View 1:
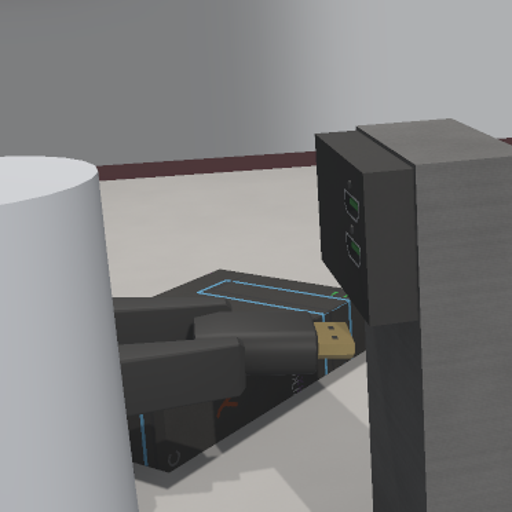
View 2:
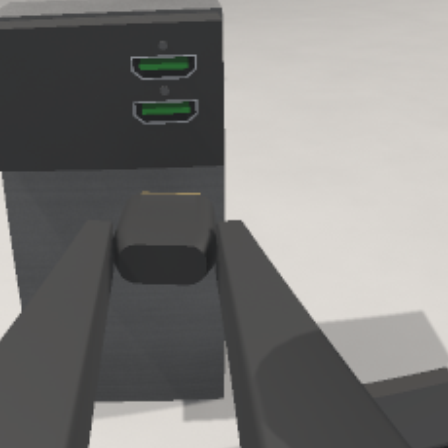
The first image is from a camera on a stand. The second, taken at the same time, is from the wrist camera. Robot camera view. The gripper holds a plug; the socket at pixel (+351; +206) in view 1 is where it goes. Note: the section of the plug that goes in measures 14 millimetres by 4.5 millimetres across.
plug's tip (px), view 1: [350, 341]
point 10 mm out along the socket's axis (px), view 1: [309, 210]
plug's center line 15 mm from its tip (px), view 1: [287, 342]
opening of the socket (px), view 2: [164, 67]
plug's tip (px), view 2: [170, 201]
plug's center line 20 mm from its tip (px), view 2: [166, 232]
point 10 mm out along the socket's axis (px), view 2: [164, 78]
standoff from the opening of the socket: 1.9 mm
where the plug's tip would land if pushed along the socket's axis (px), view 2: [170, 197]
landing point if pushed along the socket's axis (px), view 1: [358, 340]
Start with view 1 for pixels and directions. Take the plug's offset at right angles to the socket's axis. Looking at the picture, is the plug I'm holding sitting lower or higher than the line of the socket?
lower
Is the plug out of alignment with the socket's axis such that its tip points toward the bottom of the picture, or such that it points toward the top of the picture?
down
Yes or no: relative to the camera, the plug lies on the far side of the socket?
Yes
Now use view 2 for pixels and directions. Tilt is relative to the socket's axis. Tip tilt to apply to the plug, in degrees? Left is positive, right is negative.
+3°
